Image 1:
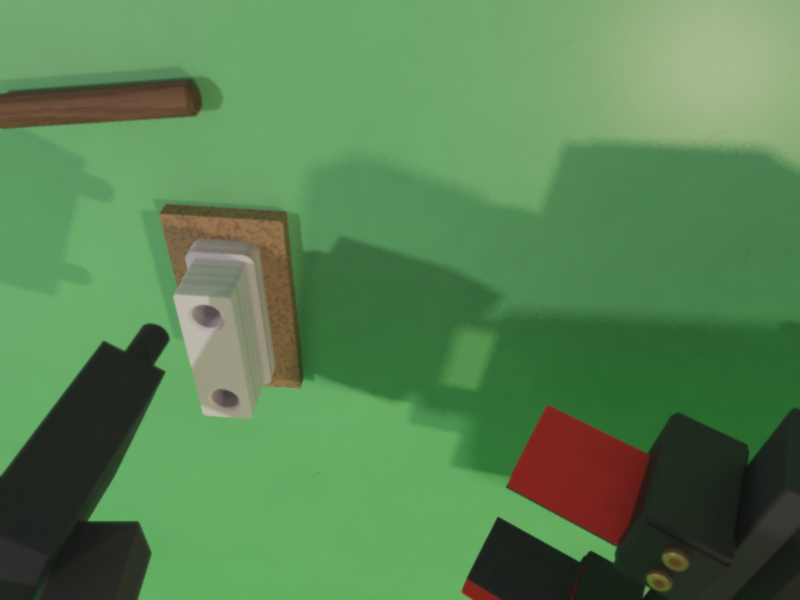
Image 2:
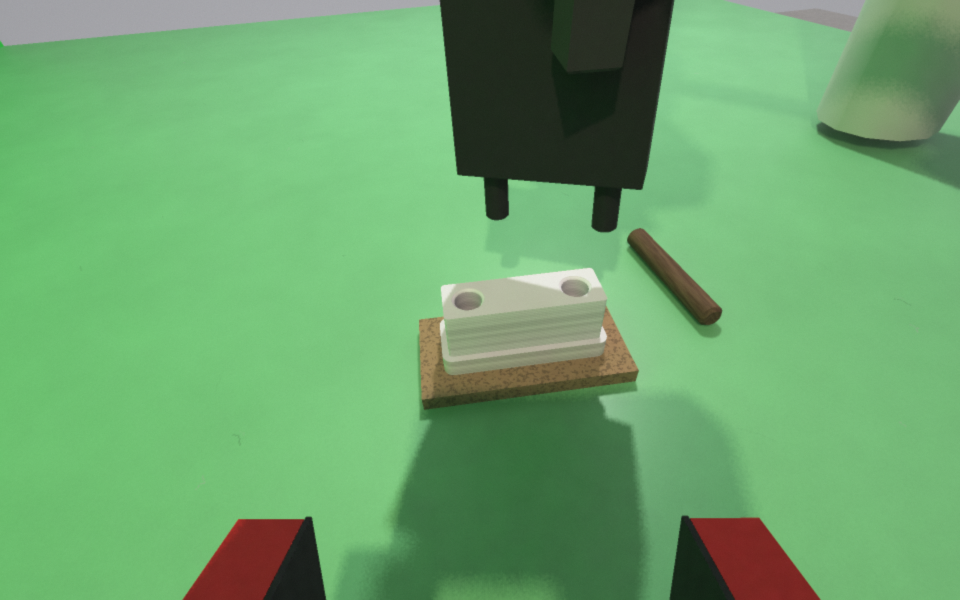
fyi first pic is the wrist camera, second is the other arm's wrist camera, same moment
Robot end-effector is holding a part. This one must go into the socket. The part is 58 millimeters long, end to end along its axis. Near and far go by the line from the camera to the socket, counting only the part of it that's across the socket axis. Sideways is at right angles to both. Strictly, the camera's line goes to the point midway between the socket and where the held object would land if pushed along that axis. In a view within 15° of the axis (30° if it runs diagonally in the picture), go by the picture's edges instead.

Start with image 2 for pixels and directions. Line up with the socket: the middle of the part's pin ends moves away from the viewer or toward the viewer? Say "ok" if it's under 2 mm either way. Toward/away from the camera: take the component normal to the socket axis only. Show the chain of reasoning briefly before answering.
Image 2: leading end at [548, 221], socket at [521, 292]
Image 1: leading end at [140, 369], socket at [215, 361]
Let g be the gap along the axis, d the offset away from image 2's camera, and s the offset to the right in image 2
s ≈ 6.7 mm
In image 2 it looks 20.7 mm out along the axis: 0.75 g + 0.66 d - 0.02 s = 20.7
In image 1 it looks -16.2 mm across the axis (right is positive): -0.99 d - 0.17 s = -16.2
Solving: g = 14.4 mm, d = 15.2 mm
Final answer: Toward

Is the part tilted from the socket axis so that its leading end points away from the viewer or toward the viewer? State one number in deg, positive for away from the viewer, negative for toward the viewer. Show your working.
If it were straight, the part would be seen about 58° from end-on
It's seen about 63° from end-on
Its tail end leans 63 - 58 = 5° away from the viewer, so its leading end points toward the viewer
Final answer: -5

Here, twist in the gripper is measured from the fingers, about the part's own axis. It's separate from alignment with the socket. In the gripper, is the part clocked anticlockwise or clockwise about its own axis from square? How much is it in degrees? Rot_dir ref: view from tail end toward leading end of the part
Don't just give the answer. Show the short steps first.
Across its leading end, its midline runs from [487, 214] to [616, 229]
Square in the fingers, that would run from [483, 229] to [612, 214]
So it's rolled about 28° clockwise
Final answer: 28° clockwise

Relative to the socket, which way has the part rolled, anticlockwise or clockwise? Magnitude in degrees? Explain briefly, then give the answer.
Across its leading end, its midline runs from [487, 214] to [616, 229]
Matched to the socket, that would run from [483, 229] to [612, 214]
So it's rolled about 28° clockwise
Final answer: 28° clockwise

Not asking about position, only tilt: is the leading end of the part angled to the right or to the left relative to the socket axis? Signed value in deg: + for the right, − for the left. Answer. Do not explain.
2

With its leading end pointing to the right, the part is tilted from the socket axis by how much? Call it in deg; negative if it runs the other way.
2
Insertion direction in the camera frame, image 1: [0.08, -0.64, 0.77]
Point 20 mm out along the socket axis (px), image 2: [523, 234]
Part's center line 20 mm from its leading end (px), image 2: [550, 153]
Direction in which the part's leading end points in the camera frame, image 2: [0.07, 0.80, 0.59]
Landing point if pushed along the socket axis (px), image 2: [545, 261]
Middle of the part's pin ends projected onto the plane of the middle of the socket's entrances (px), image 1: [160, 330]
